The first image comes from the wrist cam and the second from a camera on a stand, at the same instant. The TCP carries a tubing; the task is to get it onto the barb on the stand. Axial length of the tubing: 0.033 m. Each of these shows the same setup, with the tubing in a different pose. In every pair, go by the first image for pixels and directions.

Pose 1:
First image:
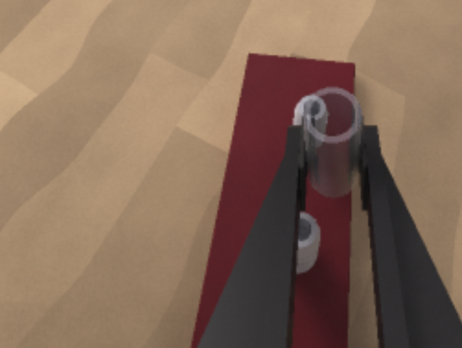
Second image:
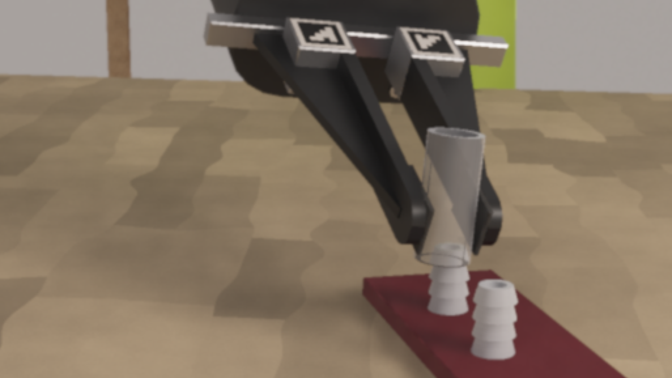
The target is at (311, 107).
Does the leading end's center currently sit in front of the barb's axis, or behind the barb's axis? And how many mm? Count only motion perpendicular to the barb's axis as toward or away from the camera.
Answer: in front, 19.1 mm

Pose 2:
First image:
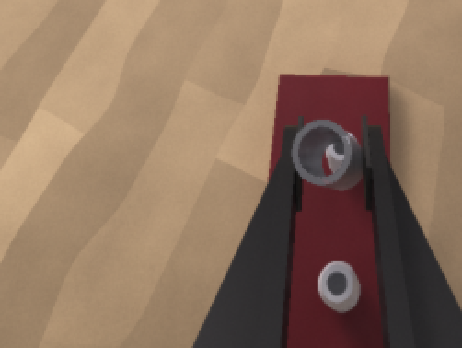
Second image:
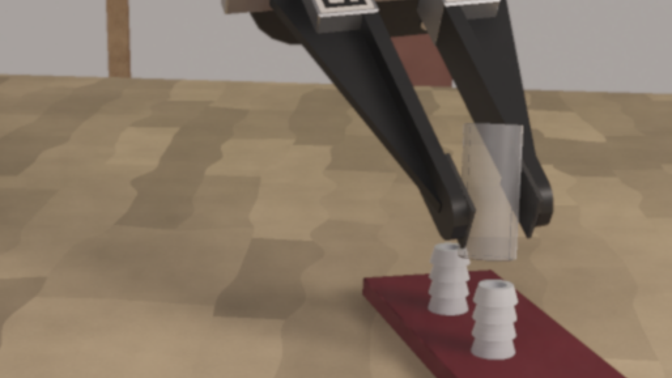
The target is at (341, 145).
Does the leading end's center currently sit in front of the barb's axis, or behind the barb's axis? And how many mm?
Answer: in front, 6.0 mm
